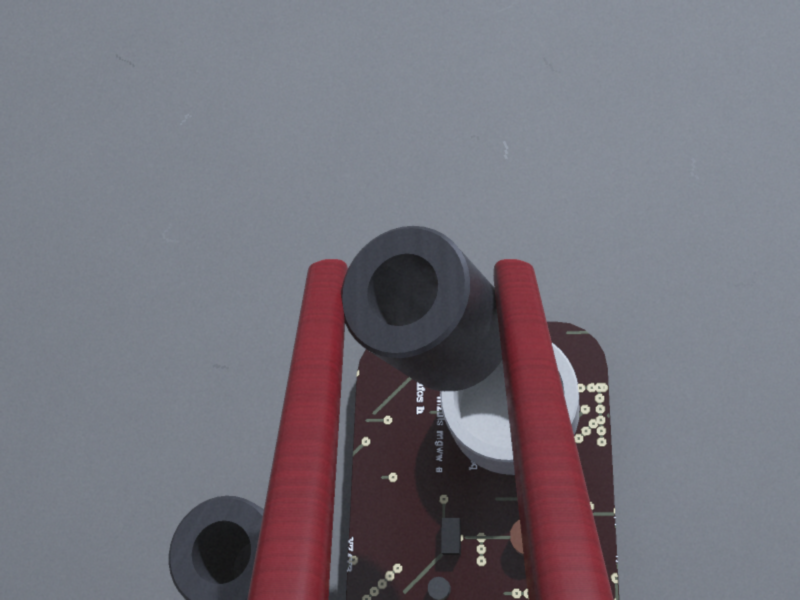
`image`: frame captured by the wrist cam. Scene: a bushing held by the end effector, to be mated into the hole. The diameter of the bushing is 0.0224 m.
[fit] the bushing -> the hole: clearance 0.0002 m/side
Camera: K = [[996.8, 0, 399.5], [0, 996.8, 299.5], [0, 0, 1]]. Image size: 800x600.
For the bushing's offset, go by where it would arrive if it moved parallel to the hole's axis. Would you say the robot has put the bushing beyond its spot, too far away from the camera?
Yes
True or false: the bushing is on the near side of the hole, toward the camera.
False
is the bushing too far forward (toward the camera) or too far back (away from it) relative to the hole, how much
too far back, 5.9 mm
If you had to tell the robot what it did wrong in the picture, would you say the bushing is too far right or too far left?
I'd say it's too far left.
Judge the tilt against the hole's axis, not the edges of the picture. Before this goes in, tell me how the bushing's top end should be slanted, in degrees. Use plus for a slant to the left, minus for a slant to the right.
-12°
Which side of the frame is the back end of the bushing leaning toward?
Left
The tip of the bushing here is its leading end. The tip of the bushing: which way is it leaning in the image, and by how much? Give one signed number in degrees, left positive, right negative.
-12°
